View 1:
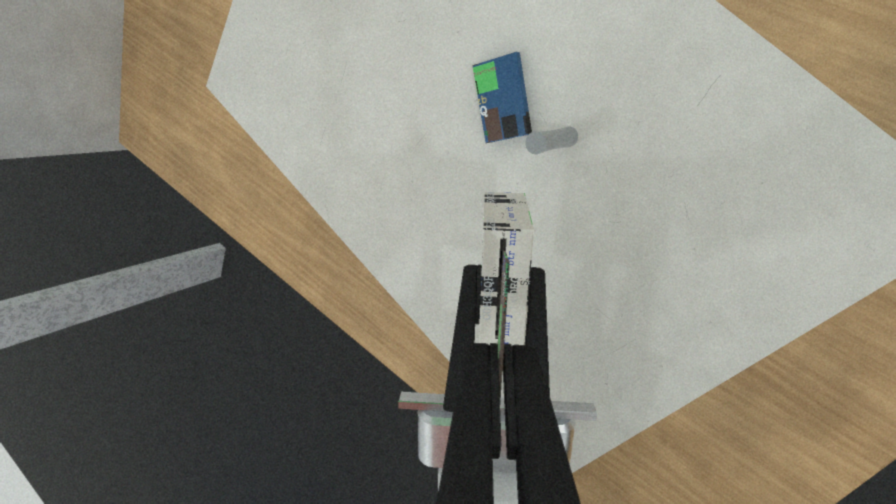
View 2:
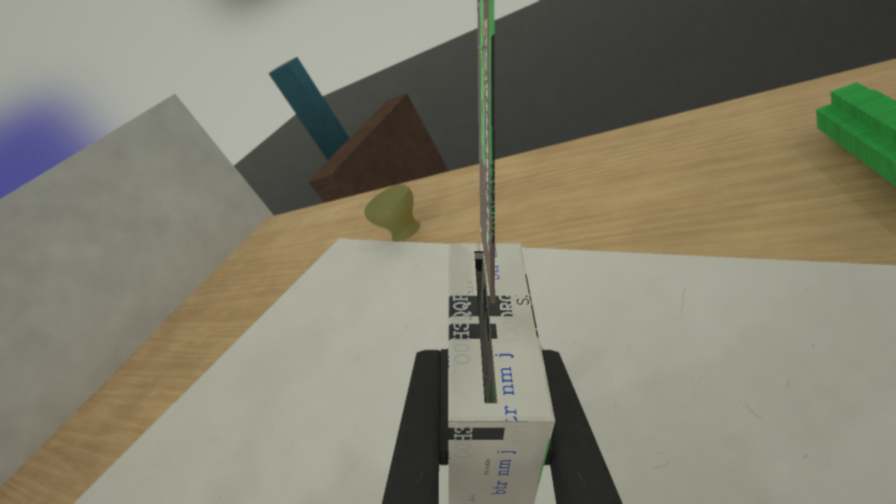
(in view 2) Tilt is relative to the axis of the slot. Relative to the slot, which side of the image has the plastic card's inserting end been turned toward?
Right
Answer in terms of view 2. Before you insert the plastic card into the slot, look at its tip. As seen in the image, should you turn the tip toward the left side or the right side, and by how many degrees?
The left side, 4 degrees
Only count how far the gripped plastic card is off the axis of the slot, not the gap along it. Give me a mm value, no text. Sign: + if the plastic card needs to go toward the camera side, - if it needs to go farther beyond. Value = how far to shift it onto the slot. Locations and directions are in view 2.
1
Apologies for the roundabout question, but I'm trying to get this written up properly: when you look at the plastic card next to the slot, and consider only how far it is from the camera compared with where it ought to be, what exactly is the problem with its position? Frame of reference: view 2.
It's too far from the camera
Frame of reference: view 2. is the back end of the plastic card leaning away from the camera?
yes
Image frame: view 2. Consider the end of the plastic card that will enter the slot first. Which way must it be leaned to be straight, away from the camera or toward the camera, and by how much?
Away from the camera, 20°
